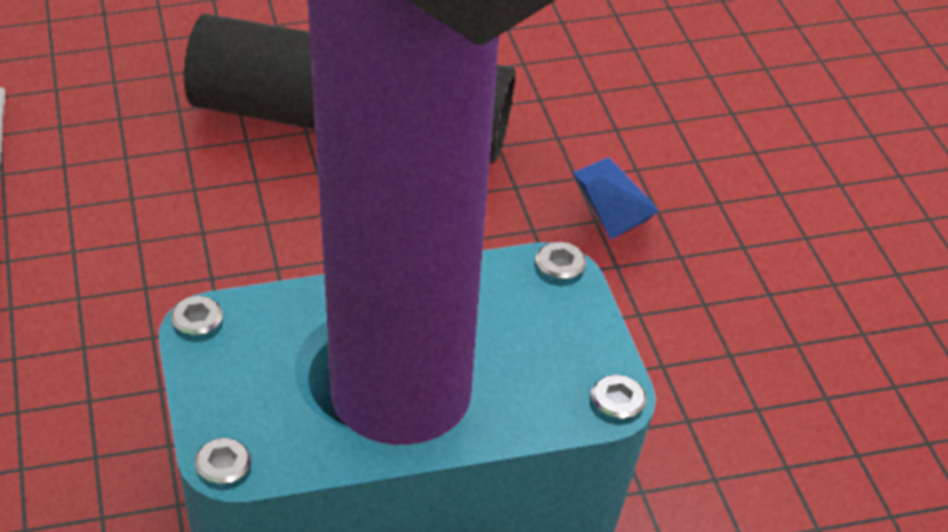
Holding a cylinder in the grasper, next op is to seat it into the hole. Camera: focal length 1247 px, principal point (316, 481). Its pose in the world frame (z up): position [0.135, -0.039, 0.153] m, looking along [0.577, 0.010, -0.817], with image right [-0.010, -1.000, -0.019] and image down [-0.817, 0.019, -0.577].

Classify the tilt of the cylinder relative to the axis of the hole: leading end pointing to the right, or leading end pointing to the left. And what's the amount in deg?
2° right
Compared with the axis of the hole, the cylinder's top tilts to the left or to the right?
Left
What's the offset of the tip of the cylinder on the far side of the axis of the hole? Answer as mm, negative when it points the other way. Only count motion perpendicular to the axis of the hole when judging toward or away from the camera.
-5.6
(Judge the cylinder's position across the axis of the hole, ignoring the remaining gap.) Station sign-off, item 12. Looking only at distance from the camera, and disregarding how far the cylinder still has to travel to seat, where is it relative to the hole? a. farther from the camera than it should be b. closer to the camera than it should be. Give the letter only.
b
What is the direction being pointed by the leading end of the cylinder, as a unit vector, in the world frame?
[-0.03, -0.03, -1.00]
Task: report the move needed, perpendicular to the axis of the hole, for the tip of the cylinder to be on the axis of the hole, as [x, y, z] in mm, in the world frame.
[5.8, 2.8, 0.0]
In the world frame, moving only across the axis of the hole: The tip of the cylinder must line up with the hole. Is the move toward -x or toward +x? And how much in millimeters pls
5.8 mm +x
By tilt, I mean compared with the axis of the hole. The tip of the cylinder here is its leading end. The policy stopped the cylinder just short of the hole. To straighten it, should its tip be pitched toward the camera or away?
Its tip should be pitched away from the camera.
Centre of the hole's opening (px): (376, 369)
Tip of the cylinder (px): (401, 390)
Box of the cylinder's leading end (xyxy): [331, 339, 471, 445]
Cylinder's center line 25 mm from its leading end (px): (402, 238)
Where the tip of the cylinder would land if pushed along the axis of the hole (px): (400, 403)
